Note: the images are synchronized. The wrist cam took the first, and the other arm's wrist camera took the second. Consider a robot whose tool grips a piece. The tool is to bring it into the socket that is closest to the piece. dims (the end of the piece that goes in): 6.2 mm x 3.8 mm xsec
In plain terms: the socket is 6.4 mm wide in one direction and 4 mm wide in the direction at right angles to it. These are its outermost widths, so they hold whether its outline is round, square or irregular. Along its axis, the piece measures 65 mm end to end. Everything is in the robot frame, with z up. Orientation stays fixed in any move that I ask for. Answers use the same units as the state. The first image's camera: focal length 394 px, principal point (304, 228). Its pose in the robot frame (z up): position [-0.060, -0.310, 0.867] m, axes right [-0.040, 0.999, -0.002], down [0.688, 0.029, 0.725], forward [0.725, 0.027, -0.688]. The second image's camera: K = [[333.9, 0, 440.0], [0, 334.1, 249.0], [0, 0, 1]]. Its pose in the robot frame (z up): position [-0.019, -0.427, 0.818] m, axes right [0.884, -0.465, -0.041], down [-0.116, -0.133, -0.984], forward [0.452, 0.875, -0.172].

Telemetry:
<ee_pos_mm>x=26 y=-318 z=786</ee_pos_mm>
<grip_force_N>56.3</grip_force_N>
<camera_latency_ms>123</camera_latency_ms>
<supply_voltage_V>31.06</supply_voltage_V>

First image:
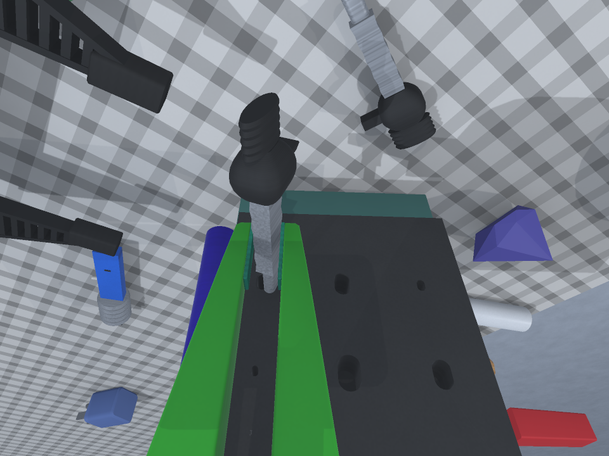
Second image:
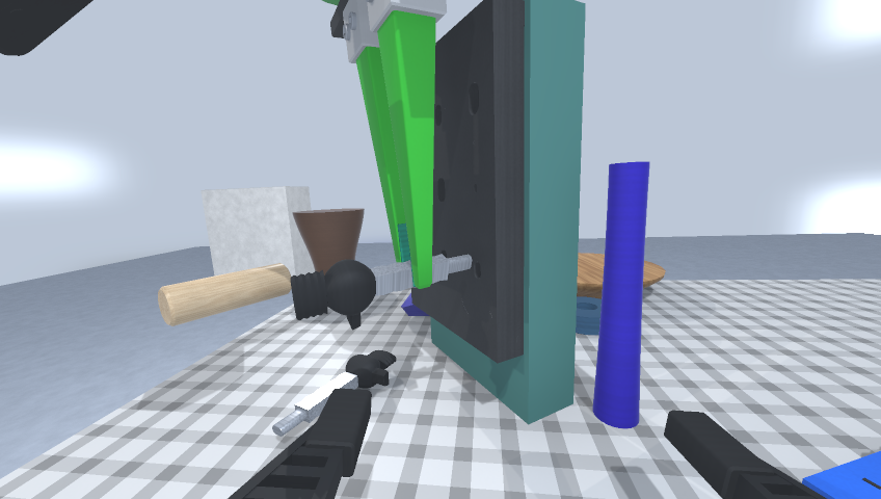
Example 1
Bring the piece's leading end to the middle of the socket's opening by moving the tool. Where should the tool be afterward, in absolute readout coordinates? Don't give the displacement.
x=28 y=-321 z=783
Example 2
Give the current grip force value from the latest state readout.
56.3 N
